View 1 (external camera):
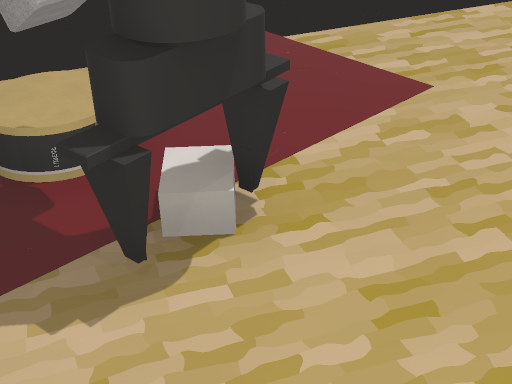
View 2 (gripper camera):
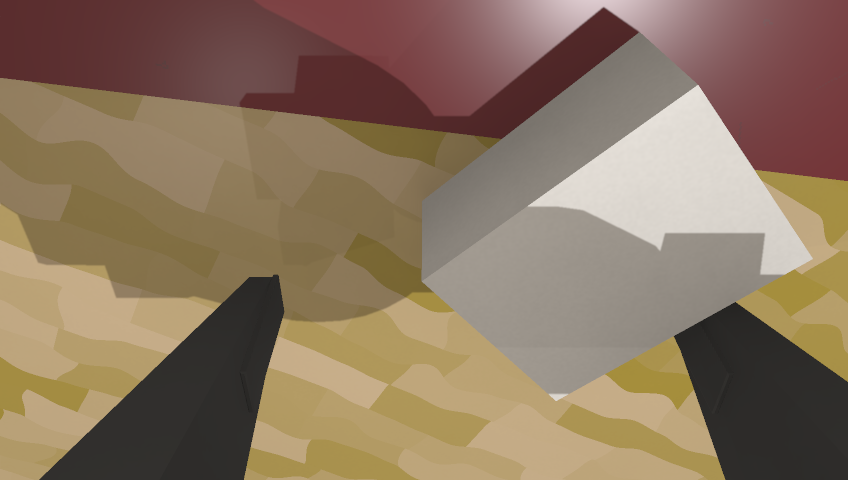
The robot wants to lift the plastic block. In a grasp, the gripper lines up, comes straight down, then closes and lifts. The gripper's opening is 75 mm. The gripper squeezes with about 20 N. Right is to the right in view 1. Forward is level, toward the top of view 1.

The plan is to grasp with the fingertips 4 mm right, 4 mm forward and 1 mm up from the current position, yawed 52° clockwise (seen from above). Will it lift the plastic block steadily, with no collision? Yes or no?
Yes
